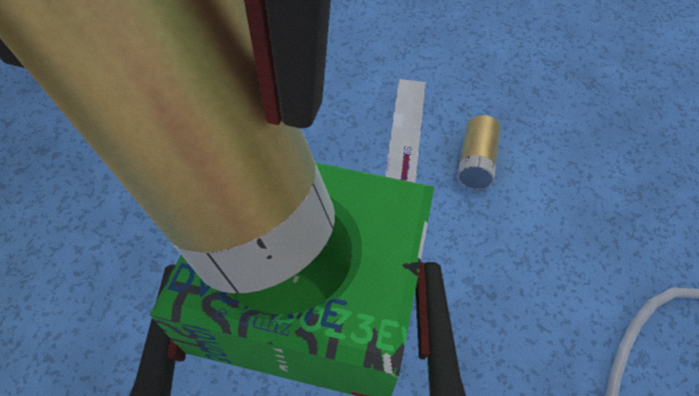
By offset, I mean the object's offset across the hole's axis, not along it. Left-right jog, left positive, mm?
-3 mm
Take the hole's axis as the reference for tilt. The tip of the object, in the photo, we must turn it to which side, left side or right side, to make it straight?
left
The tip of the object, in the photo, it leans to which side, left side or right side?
right
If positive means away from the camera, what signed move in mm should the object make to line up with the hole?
+5 mm
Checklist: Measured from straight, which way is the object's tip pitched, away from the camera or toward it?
The tip is pitched 15° toward the camera.
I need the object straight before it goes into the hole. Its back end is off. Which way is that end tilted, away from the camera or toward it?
Away from the camera.
